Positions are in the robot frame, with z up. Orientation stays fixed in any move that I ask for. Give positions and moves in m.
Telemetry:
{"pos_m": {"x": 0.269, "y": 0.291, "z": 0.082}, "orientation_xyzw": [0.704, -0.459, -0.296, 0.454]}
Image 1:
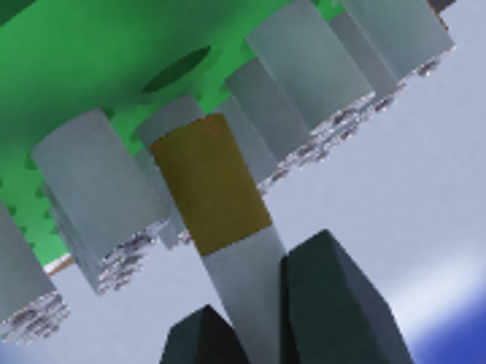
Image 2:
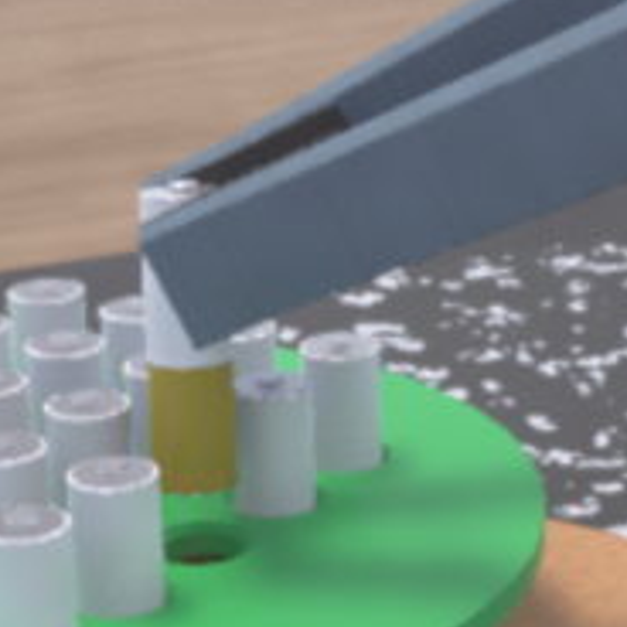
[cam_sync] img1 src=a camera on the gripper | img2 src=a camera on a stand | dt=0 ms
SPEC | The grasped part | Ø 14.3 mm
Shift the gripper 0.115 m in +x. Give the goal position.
{"x": 0.384, "y": 0.291, "z": 0.082}
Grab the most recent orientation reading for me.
[0.704, -0.459, -0.296, 0.454]
